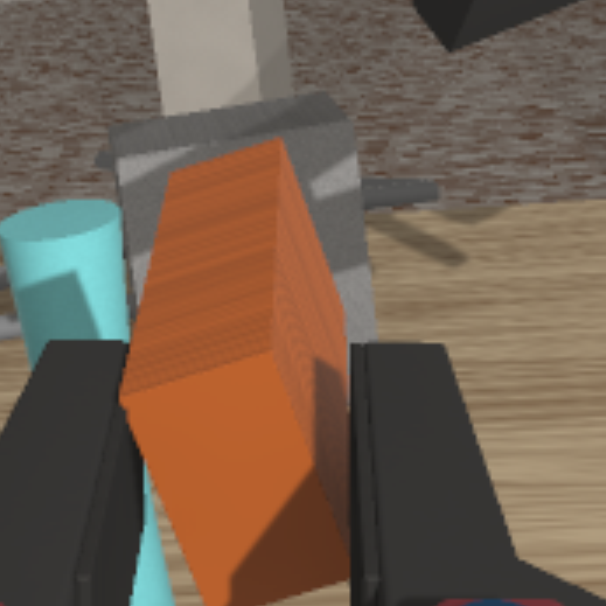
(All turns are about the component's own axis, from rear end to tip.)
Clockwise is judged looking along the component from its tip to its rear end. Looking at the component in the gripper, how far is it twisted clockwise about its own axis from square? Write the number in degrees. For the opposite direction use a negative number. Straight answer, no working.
19
